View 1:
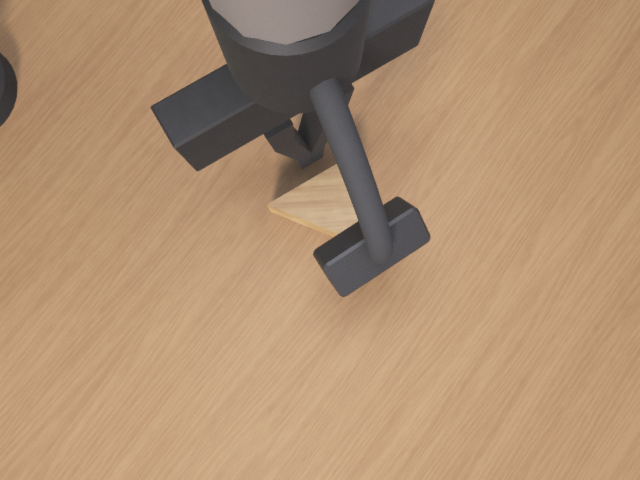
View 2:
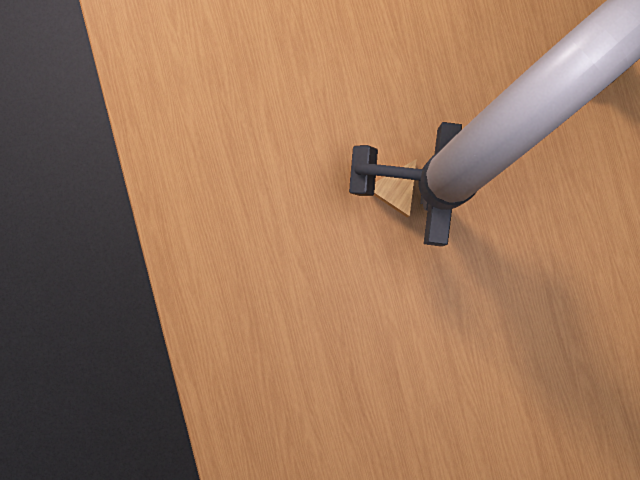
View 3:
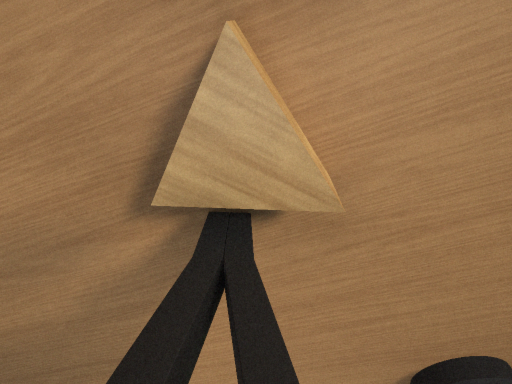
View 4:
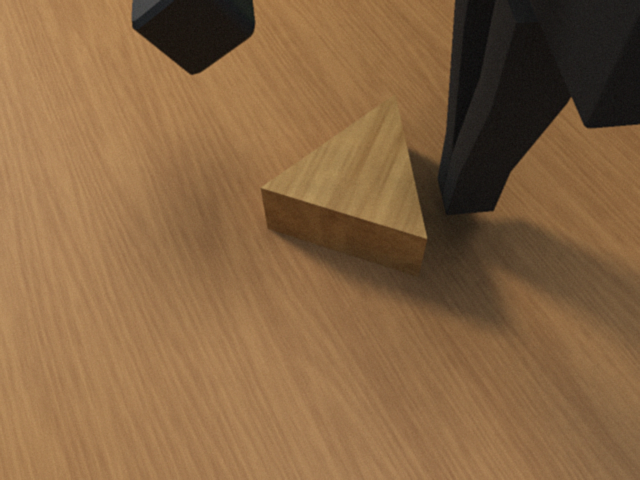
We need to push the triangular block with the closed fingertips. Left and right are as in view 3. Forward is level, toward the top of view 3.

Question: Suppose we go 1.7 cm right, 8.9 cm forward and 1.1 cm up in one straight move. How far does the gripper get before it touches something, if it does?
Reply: About 1.5 cm
